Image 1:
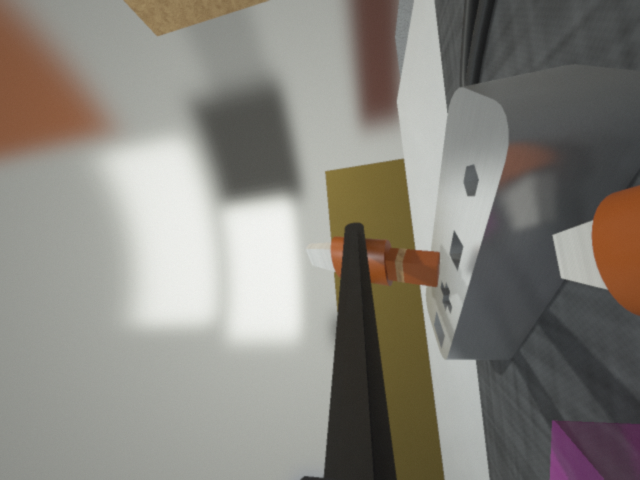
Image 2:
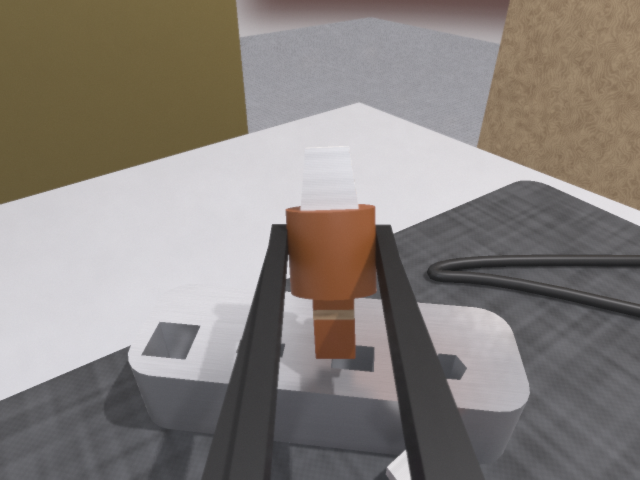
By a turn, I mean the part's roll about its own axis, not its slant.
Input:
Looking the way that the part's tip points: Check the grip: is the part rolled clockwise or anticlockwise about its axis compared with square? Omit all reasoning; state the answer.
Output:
Clockwise

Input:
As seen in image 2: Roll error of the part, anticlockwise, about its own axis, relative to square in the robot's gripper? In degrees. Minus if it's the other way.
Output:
-5

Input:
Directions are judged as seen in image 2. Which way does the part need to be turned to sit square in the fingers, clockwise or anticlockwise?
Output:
Anticlockwise

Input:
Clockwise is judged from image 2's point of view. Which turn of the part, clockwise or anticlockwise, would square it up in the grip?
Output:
Anticlockwise
